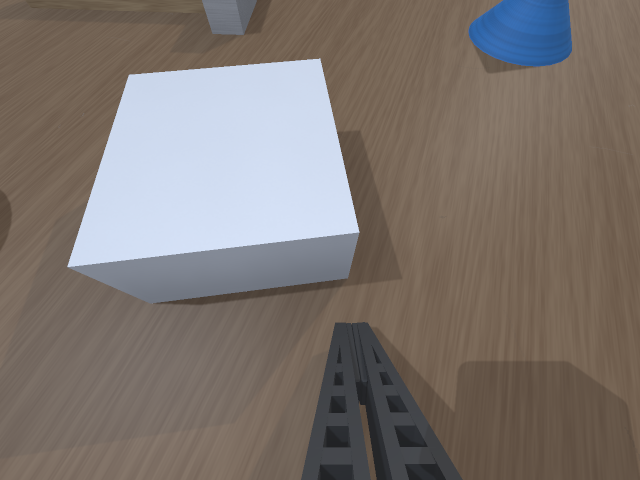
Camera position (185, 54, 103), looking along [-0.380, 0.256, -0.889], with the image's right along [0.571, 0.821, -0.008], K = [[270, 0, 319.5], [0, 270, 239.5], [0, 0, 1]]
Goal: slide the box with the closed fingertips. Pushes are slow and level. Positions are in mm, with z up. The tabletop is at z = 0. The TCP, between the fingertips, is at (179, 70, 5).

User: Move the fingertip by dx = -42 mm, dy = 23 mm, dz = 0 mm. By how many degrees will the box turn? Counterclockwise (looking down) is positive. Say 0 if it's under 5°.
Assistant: 21
